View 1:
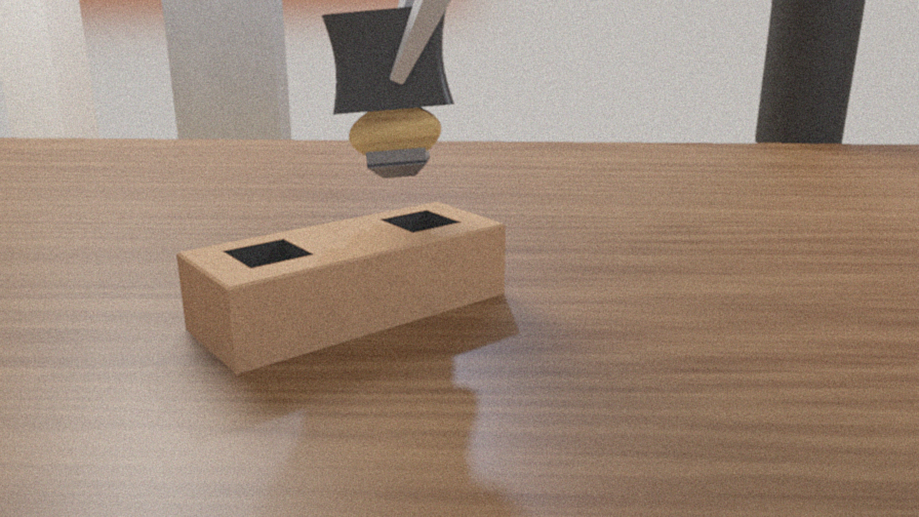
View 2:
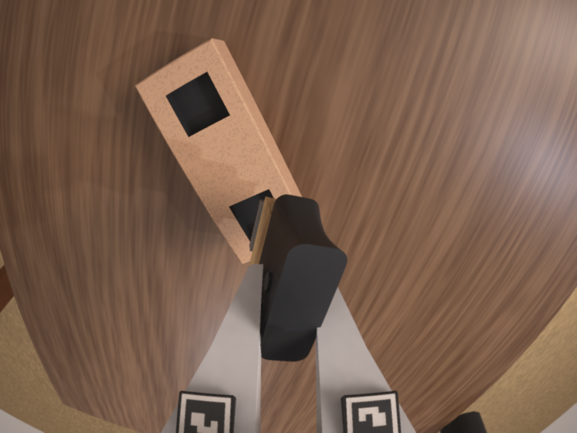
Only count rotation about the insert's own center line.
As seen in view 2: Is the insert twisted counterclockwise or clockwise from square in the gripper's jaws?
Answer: Clockwise
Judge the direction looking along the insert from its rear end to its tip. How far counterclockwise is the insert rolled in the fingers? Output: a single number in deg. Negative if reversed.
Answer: -15
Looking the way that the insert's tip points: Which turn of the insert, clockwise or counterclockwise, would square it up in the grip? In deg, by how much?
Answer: Counterclockwise, 15°
